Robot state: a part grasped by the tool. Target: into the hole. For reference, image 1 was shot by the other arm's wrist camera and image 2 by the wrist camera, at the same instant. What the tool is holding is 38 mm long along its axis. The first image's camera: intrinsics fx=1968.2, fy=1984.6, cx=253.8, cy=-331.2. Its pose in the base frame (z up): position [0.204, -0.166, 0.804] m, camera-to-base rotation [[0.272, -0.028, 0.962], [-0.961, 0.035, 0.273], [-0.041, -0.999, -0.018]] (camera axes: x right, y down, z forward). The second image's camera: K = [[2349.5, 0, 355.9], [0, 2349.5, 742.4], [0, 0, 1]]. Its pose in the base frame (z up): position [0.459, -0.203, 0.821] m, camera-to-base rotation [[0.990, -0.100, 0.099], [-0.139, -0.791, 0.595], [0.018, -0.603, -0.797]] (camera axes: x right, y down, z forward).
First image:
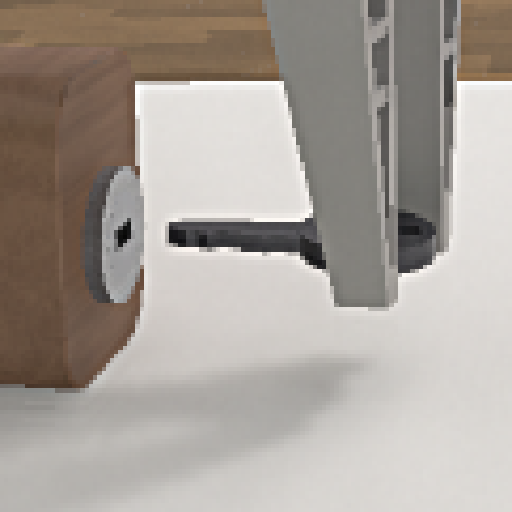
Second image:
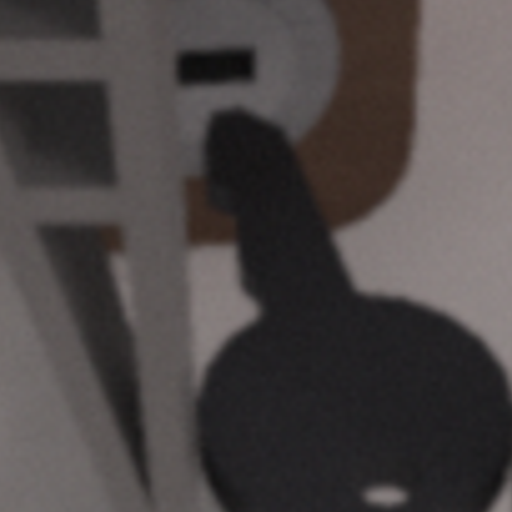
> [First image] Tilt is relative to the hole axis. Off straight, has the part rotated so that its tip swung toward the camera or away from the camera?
Toward the camera

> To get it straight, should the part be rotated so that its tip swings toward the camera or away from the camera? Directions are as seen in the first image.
Away from the camera

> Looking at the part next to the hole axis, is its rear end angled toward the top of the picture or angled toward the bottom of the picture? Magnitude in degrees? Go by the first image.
up, 1 deg

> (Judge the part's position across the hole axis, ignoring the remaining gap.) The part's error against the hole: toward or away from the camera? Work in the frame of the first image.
Away

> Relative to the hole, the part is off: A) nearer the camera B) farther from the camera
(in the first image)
B

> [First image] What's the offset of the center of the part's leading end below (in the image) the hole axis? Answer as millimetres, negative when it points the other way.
-0.4

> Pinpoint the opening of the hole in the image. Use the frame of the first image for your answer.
(123, 234)

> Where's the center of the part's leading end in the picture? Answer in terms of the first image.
(167, 233)

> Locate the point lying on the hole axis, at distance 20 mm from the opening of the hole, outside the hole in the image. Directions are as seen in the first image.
(257, 240)

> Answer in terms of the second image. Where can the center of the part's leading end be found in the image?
(225, 122)

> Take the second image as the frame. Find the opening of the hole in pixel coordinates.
(205, 67)

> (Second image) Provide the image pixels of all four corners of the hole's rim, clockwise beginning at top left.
(153, 53), (255, 45), (256, 81), (155, 88)

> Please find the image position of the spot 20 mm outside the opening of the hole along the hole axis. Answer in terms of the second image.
(236, 260)

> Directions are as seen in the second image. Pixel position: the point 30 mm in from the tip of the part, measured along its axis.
(363, 442)

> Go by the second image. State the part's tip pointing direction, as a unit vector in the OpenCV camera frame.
[-0.31, -0.79, 0.53]

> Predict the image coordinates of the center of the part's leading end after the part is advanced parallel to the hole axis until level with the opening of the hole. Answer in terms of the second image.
(215, 64)

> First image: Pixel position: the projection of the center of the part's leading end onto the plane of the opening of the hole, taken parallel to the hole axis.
(125, 231)

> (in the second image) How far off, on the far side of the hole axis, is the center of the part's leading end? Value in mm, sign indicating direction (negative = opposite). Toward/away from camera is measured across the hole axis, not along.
-0.1
